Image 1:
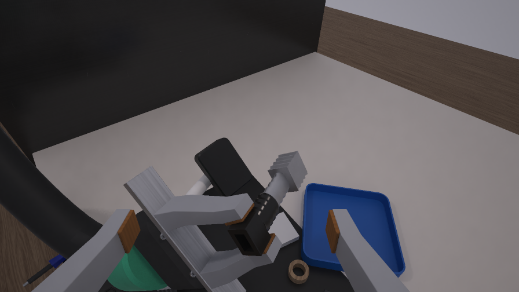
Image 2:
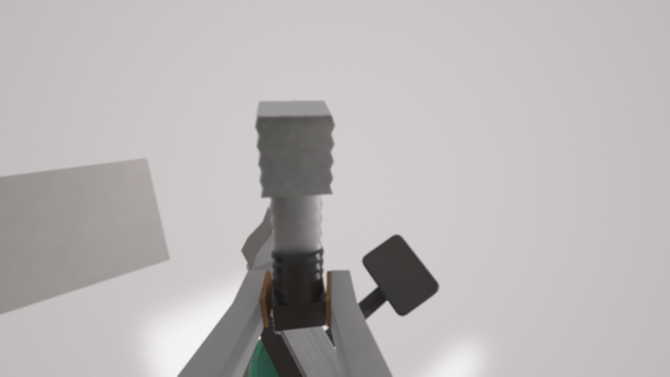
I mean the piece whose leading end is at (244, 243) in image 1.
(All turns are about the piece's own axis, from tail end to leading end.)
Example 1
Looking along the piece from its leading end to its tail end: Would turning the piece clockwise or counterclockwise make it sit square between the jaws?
counterclockwise

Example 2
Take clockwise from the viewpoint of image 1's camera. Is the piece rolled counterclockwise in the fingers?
no

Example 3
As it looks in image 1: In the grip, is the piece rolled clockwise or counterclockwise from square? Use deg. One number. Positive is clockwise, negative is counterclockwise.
9
